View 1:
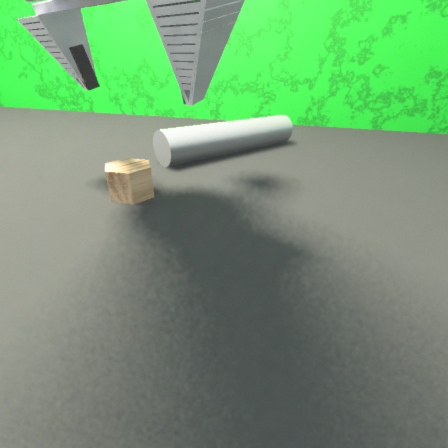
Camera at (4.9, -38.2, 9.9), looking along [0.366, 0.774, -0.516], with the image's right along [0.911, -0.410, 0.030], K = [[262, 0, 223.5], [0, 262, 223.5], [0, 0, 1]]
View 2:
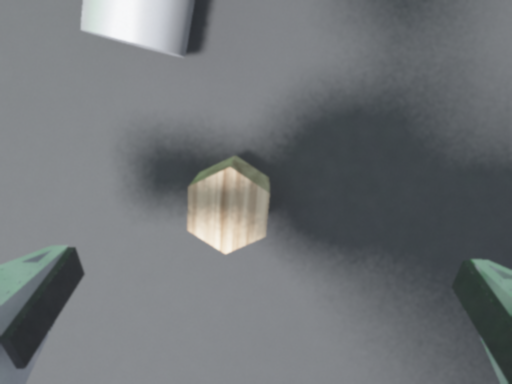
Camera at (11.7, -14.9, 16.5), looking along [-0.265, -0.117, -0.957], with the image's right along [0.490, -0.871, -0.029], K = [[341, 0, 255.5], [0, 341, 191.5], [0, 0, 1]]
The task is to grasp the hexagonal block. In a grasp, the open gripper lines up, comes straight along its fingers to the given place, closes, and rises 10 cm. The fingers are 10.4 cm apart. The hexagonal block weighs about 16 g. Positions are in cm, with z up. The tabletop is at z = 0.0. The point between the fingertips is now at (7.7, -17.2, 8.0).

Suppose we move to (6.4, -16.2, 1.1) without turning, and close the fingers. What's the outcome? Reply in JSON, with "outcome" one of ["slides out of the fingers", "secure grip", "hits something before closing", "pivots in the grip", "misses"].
{"outcome": "secure grip"}

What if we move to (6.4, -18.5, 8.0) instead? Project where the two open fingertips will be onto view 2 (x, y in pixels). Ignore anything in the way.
(107, 313) and (464, 326)

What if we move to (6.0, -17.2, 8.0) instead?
(61, 303) and (418, 317)

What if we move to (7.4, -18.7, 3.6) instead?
(169, 231) and (423, 239)

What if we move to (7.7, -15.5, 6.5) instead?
(54, 212) and (385, 223)

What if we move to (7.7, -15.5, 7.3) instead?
(39, 221) and (393, 232)
